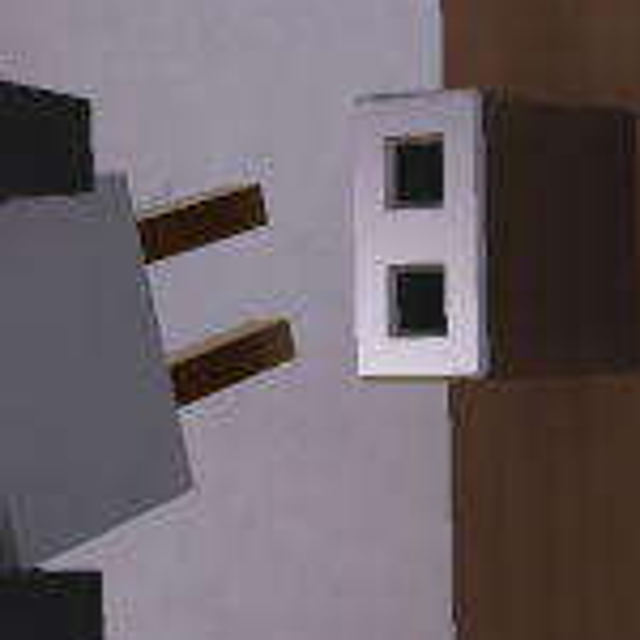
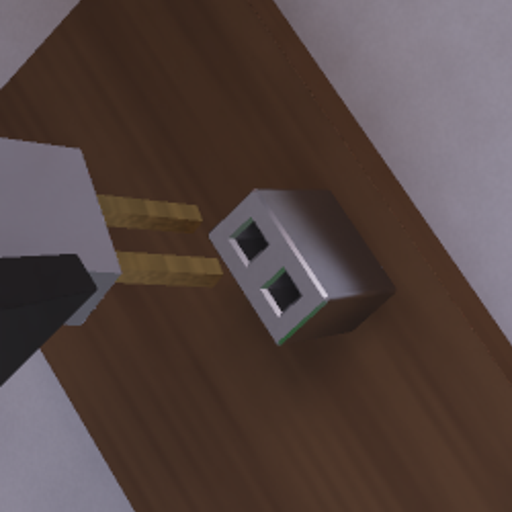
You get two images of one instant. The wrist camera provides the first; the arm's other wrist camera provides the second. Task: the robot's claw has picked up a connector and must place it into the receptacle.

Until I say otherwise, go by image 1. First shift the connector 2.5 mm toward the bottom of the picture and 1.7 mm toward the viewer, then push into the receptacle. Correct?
No. That move goes the wrong way. Tilt the connector's rear end 14° toward the top of the picture and 10° away from the viewer, pivoting on its tip. Shift the connector 2.5 mm toward the top of the picture and 1.7 mm toward the viewer. Then guide it straight in.
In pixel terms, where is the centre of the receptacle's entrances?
(414, 236)
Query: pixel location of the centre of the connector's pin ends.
(260, 272)
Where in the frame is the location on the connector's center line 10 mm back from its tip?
(145, 314)
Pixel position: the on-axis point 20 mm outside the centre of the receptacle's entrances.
(150, 223)
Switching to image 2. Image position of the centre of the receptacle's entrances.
(264, 266)
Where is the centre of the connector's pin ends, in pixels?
(205, 245)
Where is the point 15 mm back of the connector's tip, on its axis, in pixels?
(78, 235)
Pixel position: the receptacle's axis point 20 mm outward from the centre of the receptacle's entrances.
(143, 276)
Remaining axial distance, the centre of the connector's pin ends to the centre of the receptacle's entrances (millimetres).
10.6 mm
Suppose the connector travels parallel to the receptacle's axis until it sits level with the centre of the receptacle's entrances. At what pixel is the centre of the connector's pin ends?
(264, 242)
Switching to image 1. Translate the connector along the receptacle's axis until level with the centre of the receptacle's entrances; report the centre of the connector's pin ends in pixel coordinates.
(391, 275)
